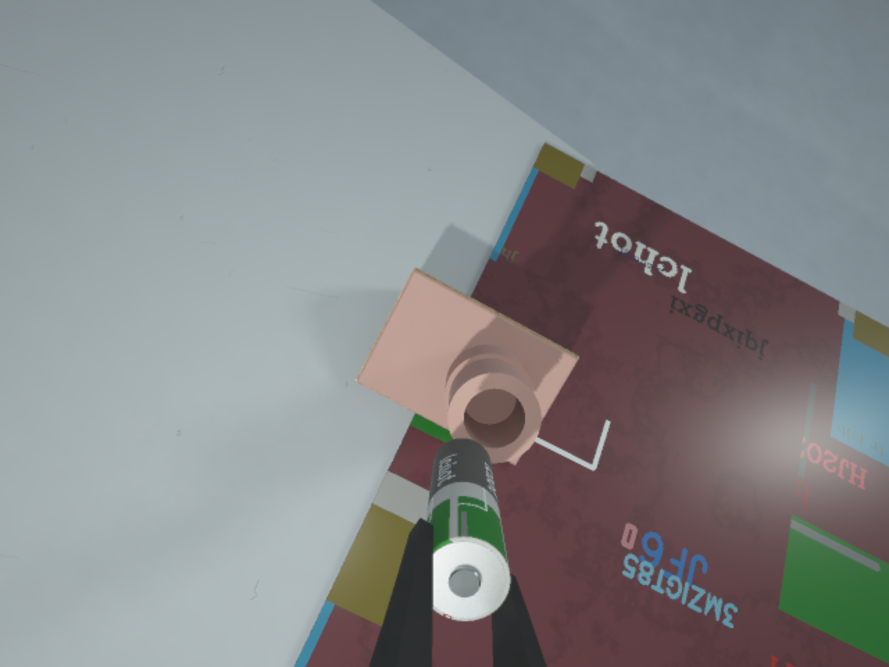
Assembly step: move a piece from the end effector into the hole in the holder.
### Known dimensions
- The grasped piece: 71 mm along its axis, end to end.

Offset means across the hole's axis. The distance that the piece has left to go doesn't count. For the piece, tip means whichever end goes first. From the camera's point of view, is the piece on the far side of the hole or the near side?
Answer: The far side
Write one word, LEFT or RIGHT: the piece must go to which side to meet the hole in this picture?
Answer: RIGHT
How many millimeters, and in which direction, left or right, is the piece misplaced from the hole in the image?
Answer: 13.5 mm, left
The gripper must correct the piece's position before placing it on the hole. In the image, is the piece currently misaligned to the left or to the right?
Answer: To the left
